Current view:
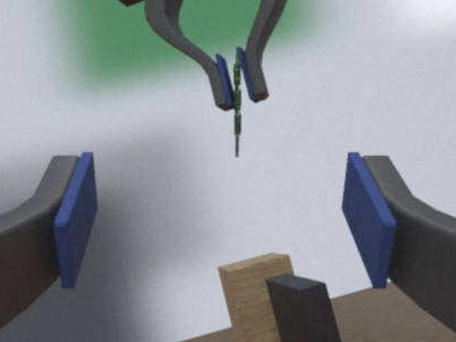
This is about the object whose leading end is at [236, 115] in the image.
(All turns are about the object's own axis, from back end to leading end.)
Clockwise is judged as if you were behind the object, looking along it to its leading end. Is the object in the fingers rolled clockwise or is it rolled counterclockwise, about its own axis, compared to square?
counterclockwise
